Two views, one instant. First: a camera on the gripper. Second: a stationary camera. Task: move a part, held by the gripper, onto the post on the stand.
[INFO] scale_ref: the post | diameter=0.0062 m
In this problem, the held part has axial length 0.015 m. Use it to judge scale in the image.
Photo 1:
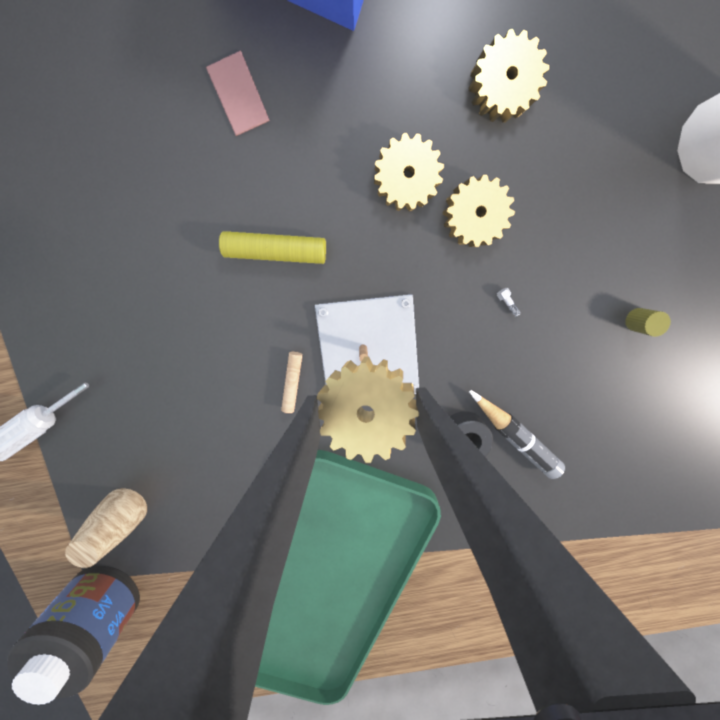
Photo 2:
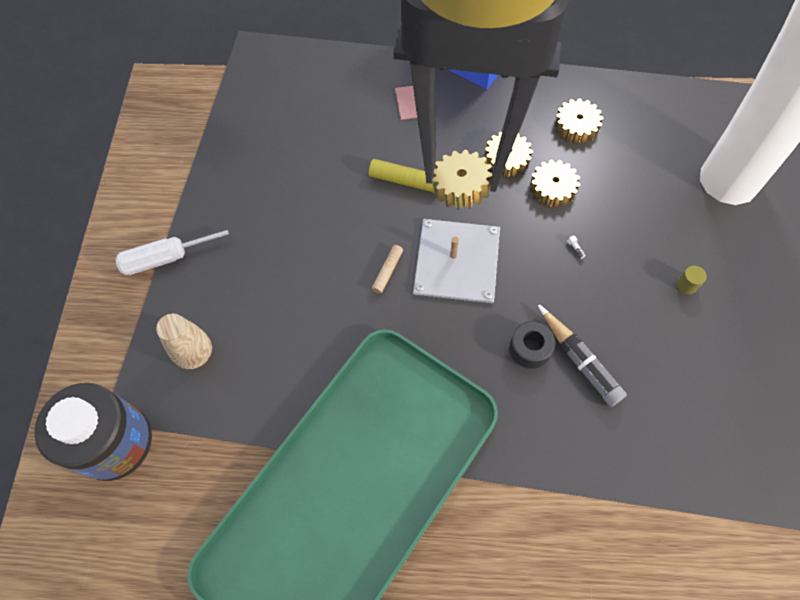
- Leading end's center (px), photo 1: [369, 403]
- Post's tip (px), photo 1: [363, 358]
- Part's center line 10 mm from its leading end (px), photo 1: [366, 410]
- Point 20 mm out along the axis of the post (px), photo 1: [364, 366]
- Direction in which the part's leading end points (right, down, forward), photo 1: [0.11, -0.19, 0.98]
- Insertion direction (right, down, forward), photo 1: [-0.02, -0.26, 0.97]
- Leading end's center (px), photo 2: [462, 186]
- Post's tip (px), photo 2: [455, 239]
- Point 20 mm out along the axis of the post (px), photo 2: [456, 227]
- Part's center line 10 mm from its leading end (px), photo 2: [461, 177]
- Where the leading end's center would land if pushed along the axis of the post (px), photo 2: [456, 239]
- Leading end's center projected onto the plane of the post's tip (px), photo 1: [365, 358]
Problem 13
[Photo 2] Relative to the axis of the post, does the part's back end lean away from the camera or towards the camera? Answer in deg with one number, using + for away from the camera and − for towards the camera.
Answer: +5
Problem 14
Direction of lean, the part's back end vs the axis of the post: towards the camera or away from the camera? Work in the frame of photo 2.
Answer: Away
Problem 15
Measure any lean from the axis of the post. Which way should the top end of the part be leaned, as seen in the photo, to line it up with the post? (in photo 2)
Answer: Right
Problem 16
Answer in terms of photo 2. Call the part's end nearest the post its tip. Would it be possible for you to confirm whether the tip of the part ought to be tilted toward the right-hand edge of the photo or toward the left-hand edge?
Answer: It ought to be tilted toward the left-hand edge.
